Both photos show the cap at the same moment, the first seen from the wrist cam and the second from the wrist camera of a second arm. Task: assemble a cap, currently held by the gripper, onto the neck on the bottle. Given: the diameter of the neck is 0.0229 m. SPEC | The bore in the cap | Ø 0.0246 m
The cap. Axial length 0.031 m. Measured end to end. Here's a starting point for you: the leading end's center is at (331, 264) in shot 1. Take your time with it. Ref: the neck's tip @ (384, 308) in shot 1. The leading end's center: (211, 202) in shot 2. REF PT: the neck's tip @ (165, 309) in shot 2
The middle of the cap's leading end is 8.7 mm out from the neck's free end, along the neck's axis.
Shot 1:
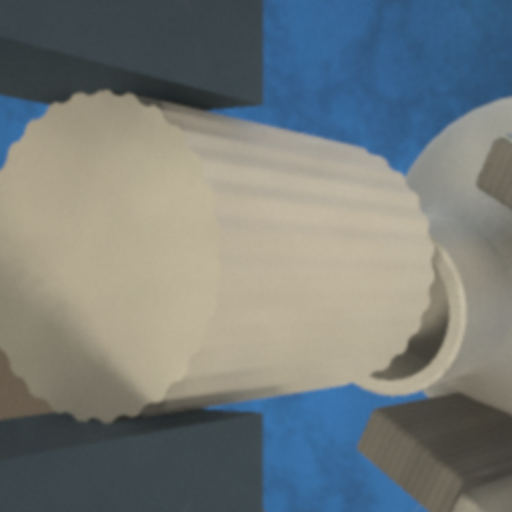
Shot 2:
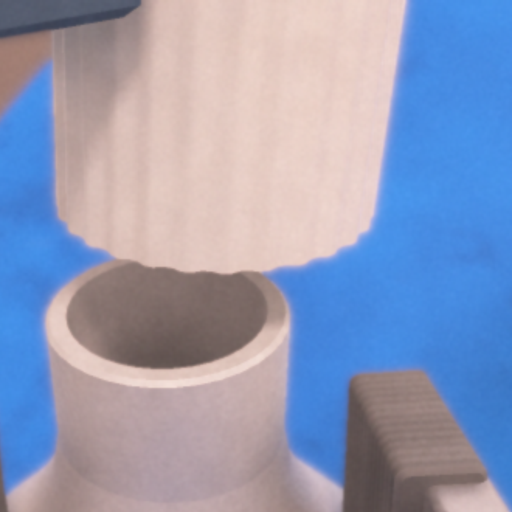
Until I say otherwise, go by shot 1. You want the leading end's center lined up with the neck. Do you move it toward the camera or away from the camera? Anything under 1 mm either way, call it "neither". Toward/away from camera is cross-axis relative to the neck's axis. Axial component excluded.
neither

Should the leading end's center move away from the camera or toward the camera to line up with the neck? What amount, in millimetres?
toward, 0.4 mm

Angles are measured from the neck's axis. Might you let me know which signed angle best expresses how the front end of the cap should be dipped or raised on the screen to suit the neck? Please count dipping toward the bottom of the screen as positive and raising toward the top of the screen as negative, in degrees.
-5°

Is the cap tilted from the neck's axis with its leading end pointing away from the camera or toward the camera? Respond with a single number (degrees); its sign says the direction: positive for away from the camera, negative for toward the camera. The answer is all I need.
-1

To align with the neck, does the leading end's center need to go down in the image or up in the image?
down

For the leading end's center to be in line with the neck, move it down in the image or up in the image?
down
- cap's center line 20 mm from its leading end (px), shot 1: (195, 260)
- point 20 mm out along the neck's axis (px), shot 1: (276, 329)
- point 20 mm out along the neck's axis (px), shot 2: (158, 107)
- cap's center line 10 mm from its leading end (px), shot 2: (217, 94)
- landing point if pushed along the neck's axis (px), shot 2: (211, 282)
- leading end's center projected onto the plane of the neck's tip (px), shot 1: (373, 260)
